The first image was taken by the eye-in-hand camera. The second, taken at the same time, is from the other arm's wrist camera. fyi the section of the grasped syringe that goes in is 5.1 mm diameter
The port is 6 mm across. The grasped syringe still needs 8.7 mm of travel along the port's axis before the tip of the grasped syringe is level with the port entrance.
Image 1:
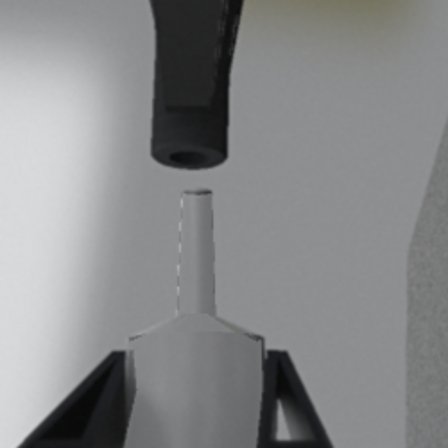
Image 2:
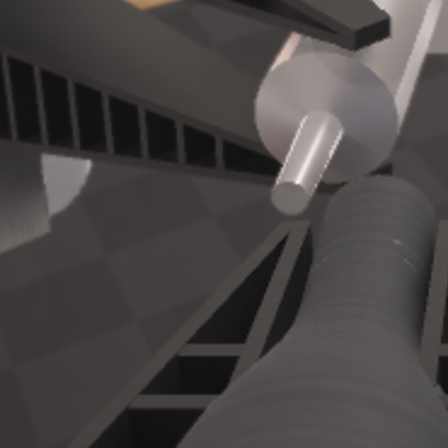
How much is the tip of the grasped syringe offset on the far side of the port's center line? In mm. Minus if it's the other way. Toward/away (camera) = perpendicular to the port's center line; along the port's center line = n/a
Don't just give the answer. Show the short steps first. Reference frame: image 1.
Image 1: tip at (197, 191), port at (189, 158)
Image 2: tip at (289, 198), port at (381, 222)
Let g be the gap along the axis, d the offset away from image 1's camera, and s the offset to the right in image 1
s ≈ 1.2 mm
In image 1 it looks 4.4 mm out along the axis: 0.94 g + 0.34 d = 4.4
In image 2 it looks -10.3 mm across the axis (right is positive): 0.96 d + 0.29 s = -10.3
Solving: g = 8.7 mm, d = -11.1 mm
Answer: -11.1
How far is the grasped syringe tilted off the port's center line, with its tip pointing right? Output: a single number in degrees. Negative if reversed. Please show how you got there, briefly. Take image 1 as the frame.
Tip at (197, 191)
30 mm back along its center line: (195, 418)
If it were straight, that would be at (189, 417)
The difference has a component of 5.9 px right
At about 7.92 px/mm, that's 5.9 / 7.92 = 0.7 mm
Its tail end leans asin(0.7 / 30) = 1° that way, so its tip points left
Answer: -1
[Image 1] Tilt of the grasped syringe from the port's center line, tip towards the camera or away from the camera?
Towards
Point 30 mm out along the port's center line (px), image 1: (182, 361)
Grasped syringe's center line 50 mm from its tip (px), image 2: (368, 27)
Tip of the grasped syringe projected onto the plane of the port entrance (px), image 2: (275, 241)
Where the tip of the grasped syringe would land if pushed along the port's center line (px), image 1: (199, 131)
